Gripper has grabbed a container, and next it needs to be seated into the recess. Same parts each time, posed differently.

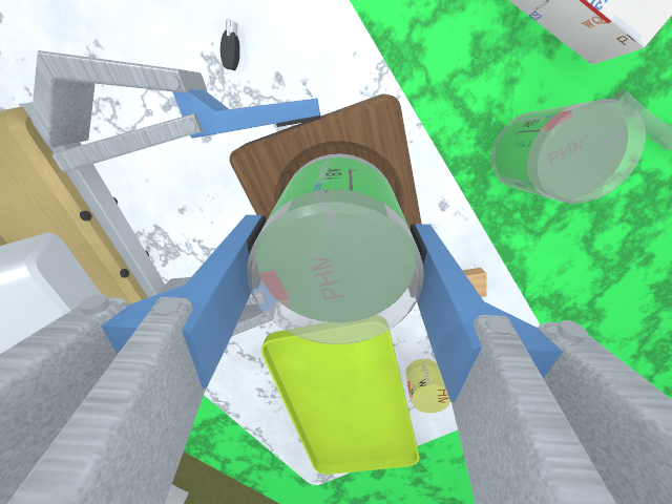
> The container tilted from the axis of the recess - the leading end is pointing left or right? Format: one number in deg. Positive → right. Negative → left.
0.0

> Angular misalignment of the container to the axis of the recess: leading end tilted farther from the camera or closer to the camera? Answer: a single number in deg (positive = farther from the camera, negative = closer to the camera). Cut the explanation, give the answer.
0.0
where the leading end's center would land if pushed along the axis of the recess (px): (338, 210)
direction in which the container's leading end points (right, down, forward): [0.03, -0.53, 0.85]

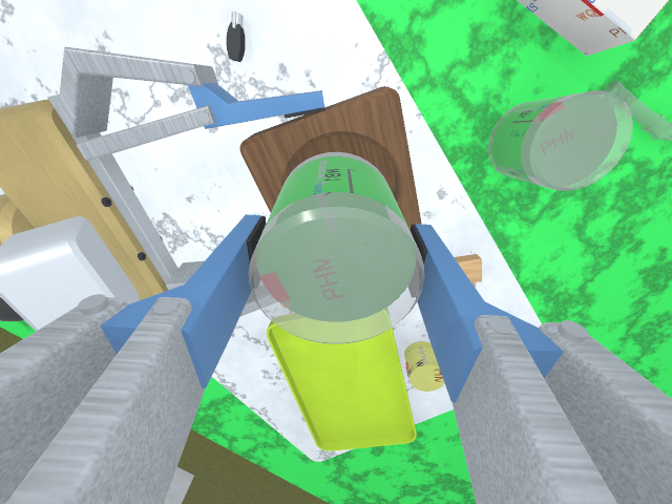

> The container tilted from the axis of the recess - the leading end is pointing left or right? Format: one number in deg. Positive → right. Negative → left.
-2.1
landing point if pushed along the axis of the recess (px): (336, 197)
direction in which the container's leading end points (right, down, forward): [0.00, -0.55, 0.83]

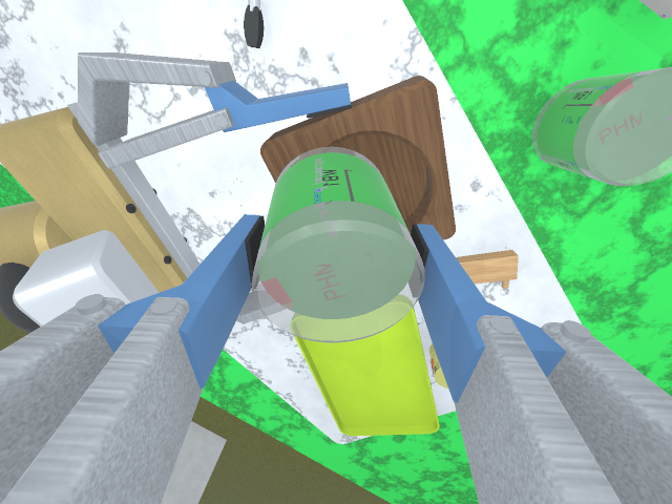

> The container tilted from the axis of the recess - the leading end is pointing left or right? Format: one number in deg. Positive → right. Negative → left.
-9.2

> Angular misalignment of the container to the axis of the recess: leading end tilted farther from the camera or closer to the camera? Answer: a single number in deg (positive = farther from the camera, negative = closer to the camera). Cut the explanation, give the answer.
-0.5
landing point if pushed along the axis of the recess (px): (331, 198)
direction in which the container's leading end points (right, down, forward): [-0.06, -0.63, 0.77]

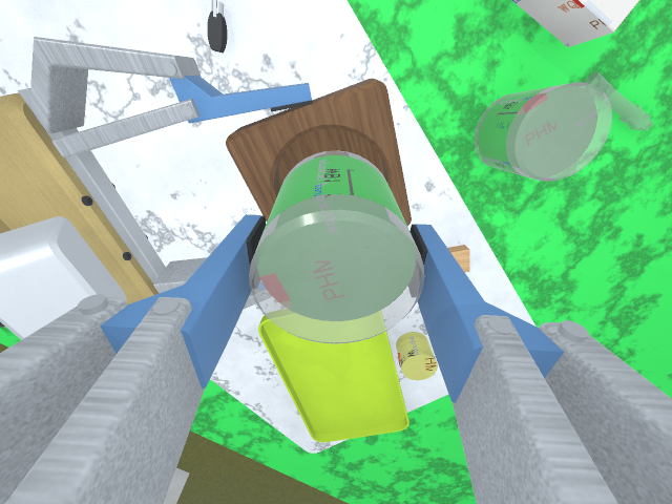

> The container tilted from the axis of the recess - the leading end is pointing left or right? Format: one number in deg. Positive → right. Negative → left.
0.0

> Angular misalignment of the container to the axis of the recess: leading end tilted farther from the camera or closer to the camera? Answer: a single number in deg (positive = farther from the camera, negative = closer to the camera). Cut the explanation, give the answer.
0.0
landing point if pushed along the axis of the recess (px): (334, 195)
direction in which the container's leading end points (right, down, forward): [-0.01, -0.57, 0.82]
